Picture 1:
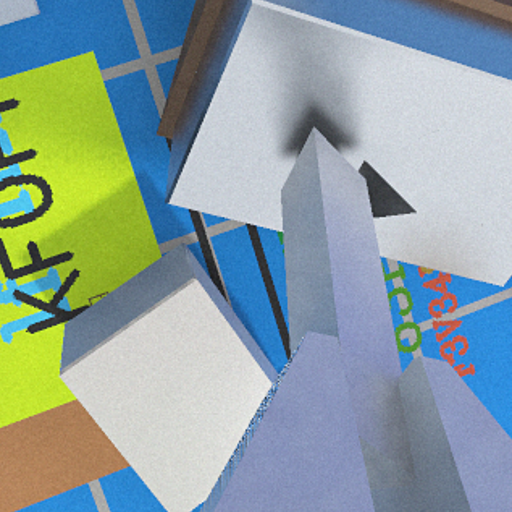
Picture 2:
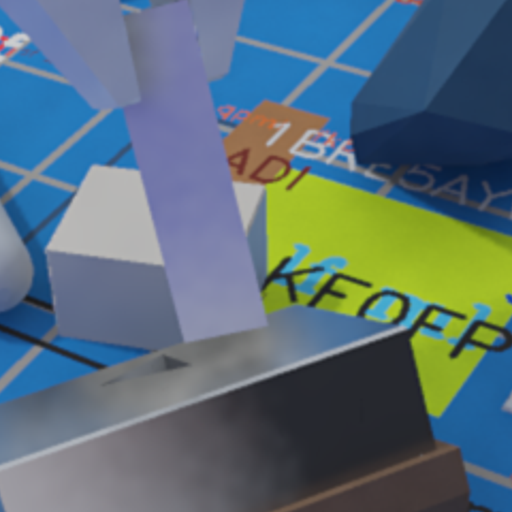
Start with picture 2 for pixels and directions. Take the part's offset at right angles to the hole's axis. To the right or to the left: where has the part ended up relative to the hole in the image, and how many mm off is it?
To the right, 15.6 mm

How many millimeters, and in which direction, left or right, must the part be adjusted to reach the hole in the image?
15.6 mm, left

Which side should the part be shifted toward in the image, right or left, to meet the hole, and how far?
Left, 15.6 mm

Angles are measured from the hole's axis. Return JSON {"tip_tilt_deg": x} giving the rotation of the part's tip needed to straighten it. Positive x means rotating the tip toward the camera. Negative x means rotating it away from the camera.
{"tip_tilt_deg": 2}

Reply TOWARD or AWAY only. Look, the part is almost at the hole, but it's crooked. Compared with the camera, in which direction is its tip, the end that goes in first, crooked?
AWAY

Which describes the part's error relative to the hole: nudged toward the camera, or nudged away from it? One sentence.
It's nudged toward the camera.
